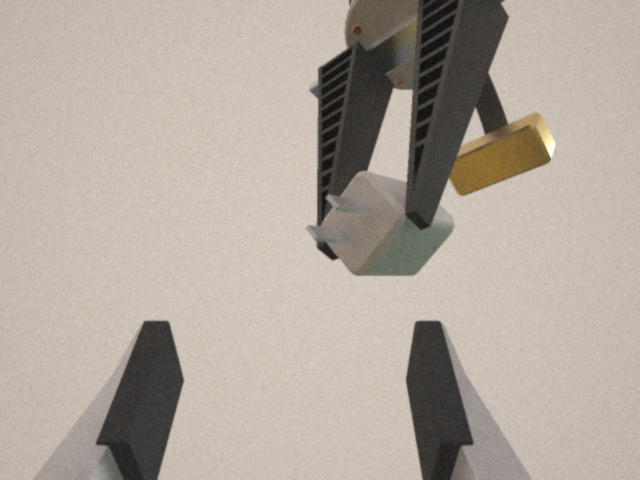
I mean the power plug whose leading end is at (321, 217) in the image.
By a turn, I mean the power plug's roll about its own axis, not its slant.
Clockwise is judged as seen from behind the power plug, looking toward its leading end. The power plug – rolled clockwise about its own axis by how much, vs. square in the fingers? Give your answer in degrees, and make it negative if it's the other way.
31.5
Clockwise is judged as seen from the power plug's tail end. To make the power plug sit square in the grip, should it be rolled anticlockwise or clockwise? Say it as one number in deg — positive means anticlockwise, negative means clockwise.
31.5
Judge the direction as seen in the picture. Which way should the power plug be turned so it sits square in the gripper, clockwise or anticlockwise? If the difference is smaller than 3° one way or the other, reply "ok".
Clockwise
